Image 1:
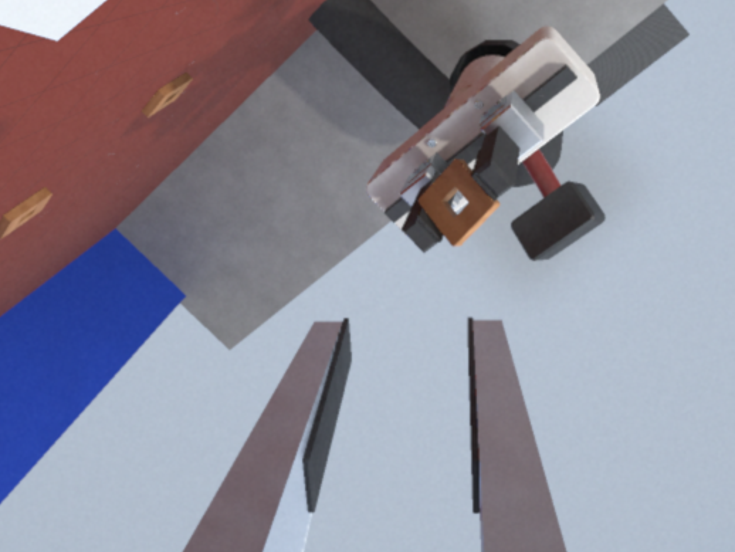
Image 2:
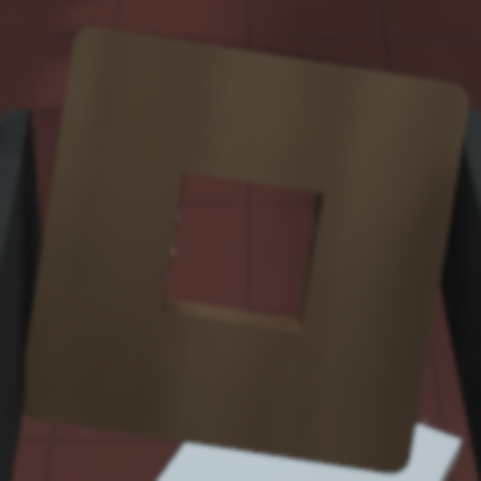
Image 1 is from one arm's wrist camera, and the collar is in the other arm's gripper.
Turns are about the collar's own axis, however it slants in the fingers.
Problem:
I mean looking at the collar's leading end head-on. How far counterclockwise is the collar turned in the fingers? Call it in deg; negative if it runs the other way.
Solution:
+9
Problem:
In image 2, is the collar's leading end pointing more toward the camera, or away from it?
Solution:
Away
